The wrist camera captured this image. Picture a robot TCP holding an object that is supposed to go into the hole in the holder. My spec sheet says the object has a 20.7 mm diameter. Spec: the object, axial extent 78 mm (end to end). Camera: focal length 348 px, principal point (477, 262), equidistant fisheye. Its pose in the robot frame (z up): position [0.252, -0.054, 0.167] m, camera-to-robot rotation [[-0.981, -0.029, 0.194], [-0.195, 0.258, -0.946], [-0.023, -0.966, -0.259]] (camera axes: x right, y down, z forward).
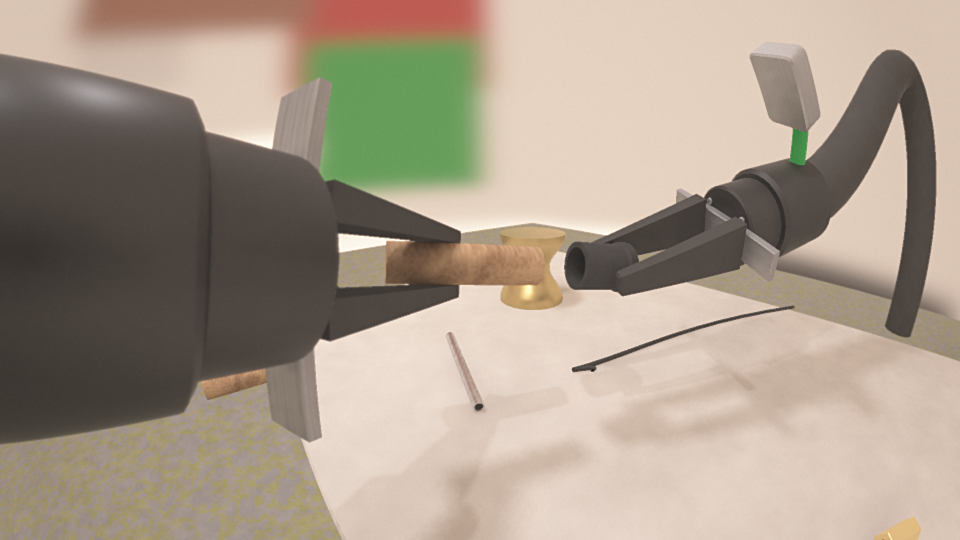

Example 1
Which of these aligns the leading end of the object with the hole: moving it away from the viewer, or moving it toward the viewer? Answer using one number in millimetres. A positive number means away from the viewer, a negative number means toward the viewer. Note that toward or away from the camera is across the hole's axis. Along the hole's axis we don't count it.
+2.5
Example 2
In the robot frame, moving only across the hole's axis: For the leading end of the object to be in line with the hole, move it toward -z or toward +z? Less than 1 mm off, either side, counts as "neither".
neither
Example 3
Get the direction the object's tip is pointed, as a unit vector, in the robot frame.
[-0.88, -0.45, -0.12]
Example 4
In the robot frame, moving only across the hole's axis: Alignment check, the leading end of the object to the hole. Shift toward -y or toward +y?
-y
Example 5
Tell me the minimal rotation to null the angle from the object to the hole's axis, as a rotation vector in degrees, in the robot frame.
[0, 0, -2]
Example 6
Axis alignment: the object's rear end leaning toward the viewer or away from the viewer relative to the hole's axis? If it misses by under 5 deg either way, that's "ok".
ok
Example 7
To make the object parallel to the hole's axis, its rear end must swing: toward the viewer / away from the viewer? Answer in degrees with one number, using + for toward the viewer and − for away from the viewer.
-2.4
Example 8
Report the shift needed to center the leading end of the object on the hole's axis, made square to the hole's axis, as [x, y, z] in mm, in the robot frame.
[1.1, -2.5, 0.4]
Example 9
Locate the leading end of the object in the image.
(535, 266)
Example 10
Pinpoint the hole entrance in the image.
(575, 265)
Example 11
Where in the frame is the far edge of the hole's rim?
(566, 265)
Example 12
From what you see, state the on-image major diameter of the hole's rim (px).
37
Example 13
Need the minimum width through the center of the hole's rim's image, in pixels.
19
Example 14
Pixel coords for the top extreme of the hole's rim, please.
(576, 247)
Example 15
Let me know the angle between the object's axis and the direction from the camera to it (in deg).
63.6
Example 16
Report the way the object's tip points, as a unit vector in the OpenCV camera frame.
[0.96, 0.03, 0.29]
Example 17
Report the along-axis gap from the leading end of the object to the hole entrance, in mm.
26.1
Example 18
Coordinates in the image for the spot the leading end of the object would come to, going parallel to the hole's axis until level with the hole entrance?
(577, 267)
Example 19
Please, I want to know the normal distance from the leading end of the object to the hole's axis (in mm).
2.7
